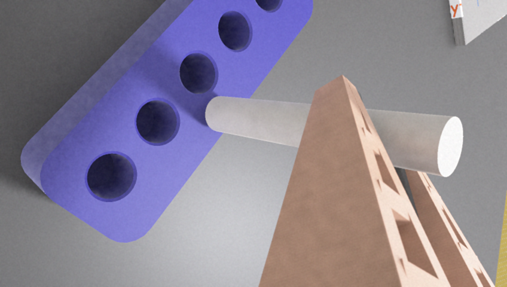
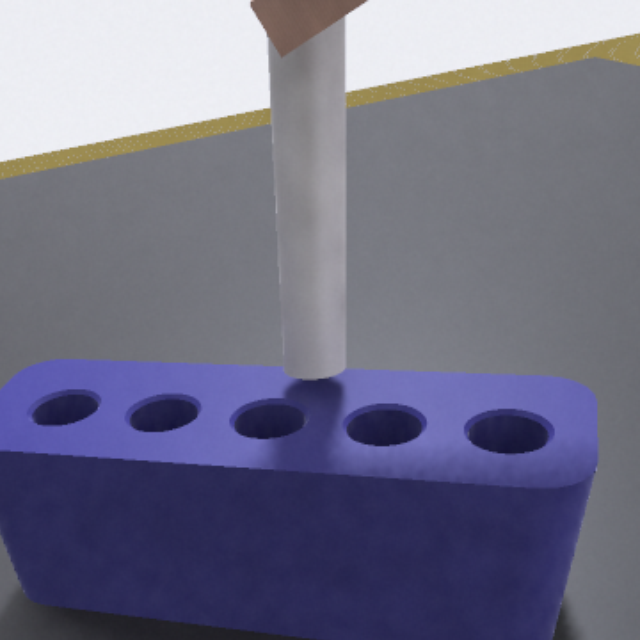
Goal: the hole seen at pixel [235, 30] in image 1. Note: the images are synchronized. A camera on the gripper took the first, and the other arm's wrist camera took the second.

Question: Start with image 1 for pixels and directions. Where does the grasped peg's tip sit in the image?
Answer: (219, 113)
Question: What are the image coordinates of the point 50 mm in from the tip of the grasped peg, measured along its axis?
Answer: (372, 135)
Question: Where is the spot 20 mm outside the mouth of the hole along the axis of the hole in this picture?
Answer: (278, 19)
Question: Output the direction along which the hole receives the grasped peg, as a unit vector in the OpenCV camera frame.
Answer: [-0.61, -0.09, 0.79]
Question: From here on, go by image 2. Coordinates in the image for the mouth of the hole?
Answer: (163, 412)
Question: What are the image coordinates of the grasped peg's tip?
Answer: (314, 368)
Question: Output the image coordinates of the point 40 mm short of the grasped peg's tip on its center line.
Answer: (307, 66)
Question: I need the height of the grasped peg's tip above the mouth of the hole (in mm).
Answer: 3.0 mm
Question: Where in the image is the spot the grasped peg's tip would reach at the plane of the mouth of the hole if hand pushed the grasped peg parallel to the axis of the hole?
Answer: (315, 385)
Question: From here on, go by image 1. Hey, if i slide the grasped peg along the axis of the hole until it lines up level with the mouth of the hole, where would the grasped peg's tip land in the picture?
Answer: (214, 113)
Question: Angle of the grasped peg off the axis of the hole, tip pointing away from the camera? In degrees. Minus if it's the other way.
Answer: -4.3
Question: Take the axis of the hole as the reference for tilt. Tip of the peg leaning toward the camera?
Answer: Yes
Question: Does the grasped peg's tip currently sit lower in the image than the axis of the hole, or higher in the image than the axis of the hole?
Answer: lower
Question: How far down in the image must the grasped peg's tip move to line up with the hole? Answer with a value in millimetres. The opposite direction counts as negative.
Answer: -23.9
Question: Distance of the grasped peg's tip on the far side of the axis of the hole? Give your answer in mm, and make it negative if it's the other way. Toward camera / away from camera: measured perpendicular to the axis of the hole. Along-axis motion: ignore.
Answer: -11.3
